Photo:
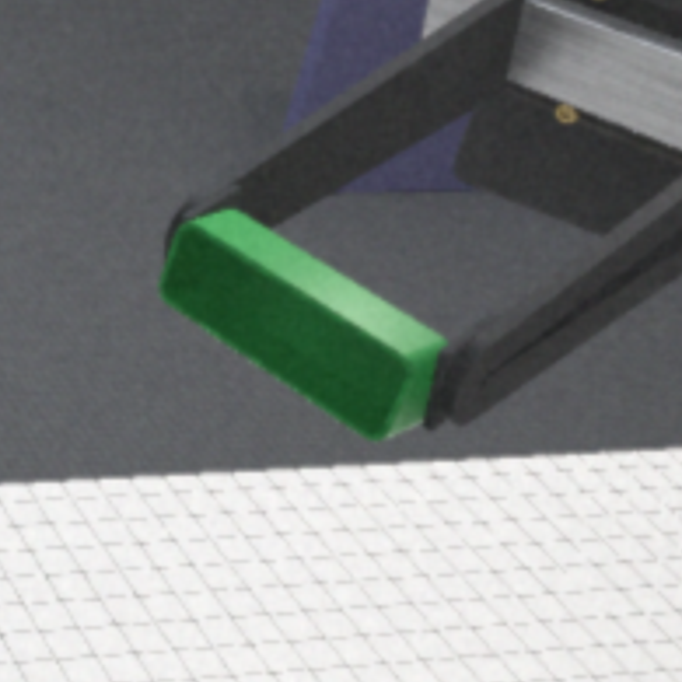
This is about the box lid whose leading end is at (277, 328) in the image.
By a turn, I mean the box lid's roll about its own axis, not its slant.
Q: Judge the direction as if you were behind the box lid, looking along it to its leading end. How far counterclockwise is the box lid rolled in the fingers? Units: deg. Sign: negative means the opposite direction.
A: 4
